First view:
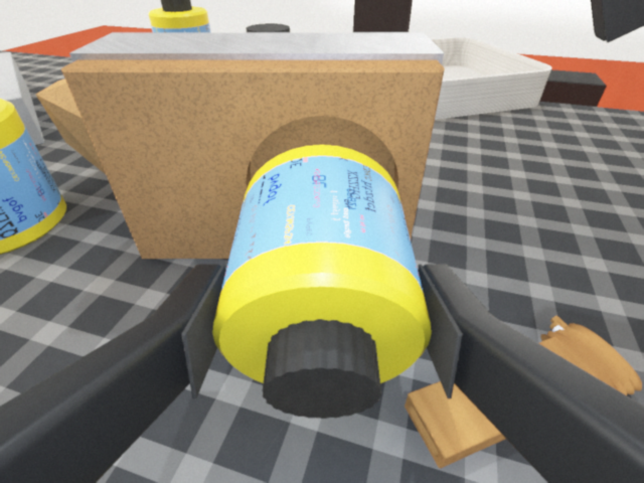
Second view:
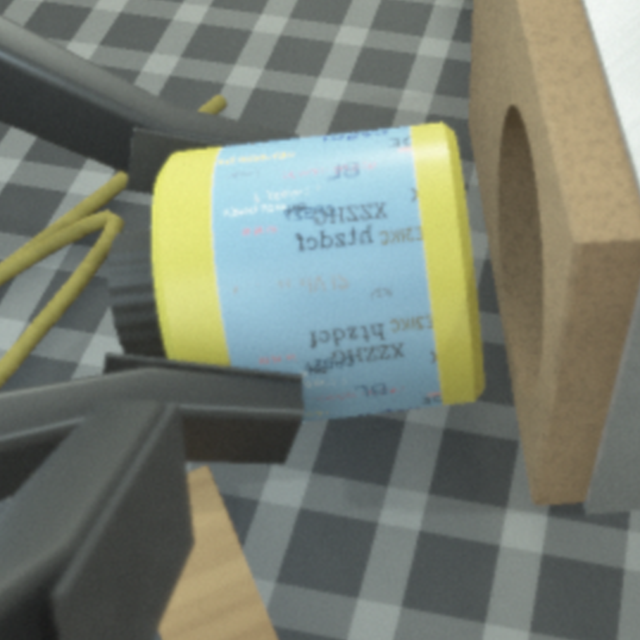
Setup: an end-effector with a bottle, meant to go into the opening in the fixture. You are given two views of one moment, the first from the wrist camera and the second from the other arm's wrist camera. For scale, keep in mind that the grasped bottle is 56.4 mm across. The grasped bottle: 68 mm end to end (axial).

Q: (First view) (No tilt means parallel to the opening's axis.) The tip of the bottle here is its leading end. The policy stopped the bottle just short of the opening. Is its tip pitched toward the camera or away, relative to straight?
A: Its tip is pitched toward the camera.
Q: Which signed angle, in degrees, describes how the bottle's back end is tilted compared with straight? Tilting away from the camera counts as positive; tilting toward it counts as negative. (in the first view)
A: +4.4°
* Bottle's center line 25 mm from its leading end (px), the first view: (322, 260)
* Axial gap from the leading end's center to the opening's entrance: 10 mm
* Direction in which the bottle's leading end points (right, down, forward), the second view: [0.99, -0.12, 0.02]
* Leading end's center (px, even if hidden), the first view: (322, 210)
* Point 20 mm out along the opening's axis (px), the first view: (322, 221)
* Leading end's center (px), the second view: (467, 262)
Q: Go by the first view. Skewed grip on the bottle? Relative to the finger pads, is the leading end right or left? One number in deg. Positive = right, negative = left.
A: 0.0
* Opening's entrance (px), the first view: (322, 190)
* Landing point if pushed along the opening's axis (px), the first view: (322, 195)
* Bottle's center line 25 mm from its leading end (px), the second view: (345, 276)
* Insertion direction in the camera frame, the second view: [0.99, -0.07, 0.08]
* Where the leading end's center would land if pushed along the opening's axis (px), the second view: (517, 259)
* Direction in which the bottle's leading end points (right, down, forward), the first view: [0.00, -0.70, 0.71]
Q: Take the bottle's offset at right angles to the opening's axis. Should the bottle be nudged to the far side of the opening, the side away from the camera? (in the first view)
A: No
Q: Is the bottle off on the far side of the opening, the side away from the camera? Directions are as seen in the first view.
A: Yes
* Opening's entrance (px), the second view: (518, 252)
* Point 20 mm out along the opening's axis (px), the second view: (419, 258)
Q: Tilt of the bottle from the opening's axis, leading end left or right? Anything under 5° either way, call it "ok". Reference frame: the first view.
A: ok
